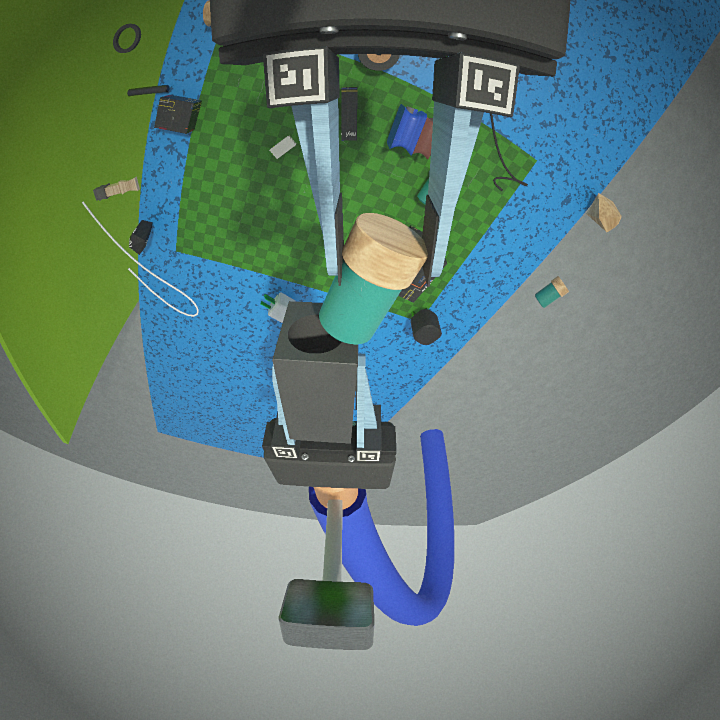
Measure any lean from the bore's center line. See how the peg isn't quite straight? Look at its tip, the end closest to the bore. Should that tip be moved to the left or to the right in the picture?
Right

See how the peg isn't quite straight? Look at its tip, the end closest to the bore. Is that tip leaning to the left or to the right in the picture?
Left

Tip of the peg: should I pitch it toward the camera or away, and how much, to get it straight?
Toward, 2°

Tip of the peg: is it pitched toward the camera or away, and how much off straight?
Away, 2°

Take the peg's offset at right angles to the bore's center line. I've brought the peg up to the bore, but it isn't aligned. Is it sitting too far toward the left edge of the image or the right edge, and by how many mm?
The right edge, 13.9 mm

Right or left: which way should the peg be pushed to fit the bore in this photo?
It should be pushed to the left.
